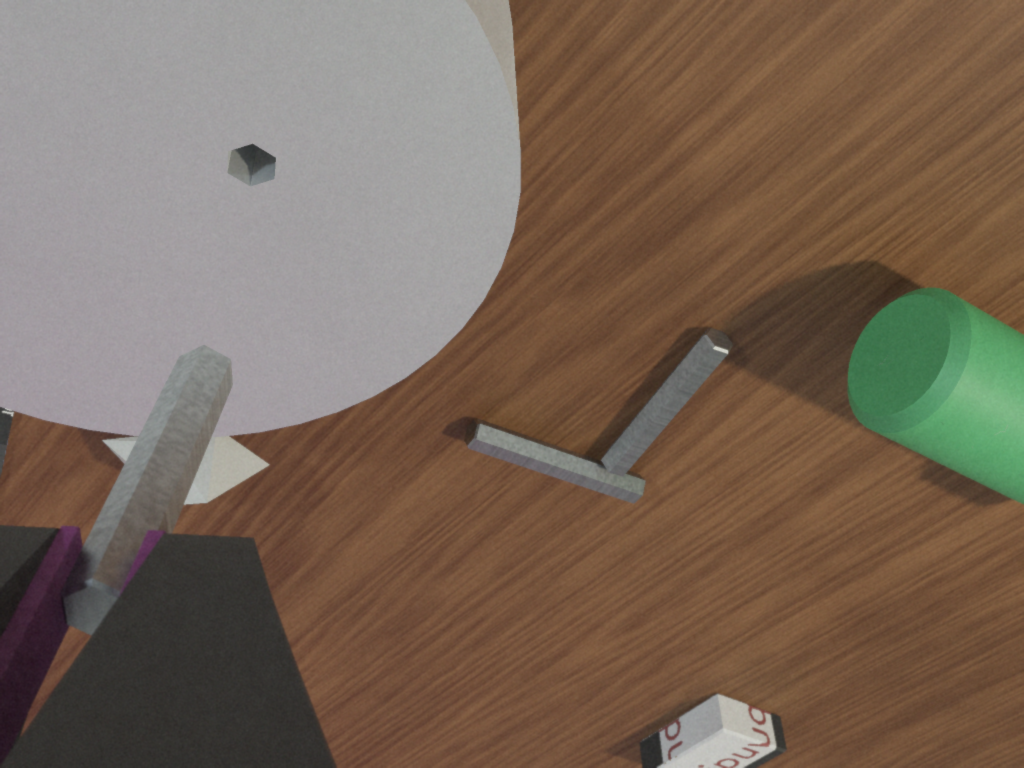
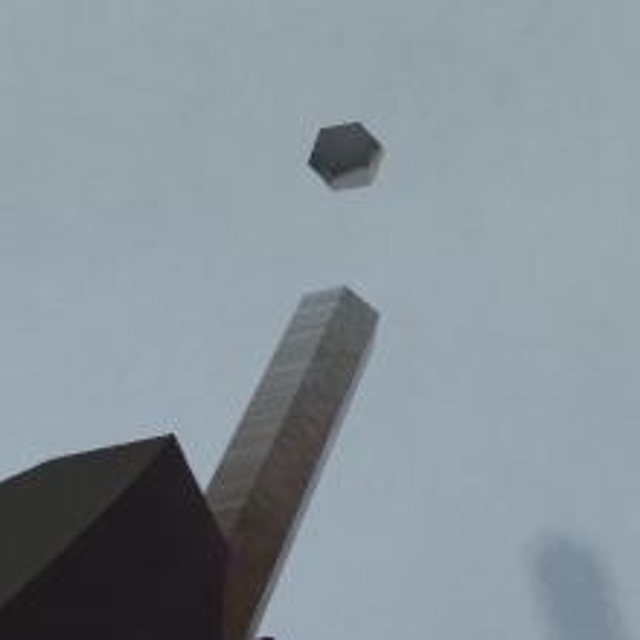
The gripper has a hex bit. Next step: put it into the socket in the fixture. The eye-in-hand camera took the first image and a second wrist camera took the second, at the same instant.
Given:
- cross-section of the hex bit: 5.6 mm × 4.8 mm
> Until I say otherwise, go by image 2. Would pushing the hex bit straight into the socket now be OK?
Not yet. Swing the hex bit's tail end 16° right and 7° to the near side, pivoting on its tip. Turn it 8° clockwise, as seen from its tail end. Move the hex bit 2.2 mm right and 0.9 mm to the near side. Then push it straight in.
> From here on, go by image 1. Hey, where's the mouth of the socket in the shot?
[251, 165]
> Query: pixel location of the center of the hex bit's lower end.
[206, 369]
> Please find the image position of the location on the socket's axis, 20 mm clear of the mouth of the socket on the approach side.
[231, 285]
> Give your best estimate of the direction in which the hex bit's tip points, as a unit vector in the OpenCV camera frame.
[0.01, -0.50, 0.87]
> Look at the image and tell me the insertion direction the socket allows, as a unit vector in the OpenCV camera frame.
[-0.04, -0.74, 0.68]
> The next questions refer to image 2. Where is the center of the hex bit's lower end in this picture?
[339, 320]
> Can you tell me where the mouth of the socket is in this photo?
[346, 157]
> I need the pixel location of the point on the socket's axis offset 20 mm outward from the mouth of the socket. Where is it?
[360, 234]
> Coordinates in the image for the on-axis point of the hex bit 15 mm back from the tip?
[280, 449]
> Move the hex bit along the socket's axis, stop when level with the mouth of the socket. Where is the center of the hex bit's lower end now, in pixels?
[320, 170]
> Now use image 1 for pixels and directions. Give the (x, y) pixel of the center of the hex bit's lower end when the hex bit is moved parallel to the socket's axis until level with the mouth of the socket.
[245, 148]
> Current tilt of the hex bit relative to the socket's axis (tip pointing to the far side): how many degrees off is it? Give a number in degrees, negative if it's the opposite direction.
16
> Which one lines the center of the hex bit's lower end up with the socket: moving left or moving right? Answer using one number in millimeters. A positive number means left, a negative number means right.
-0.9
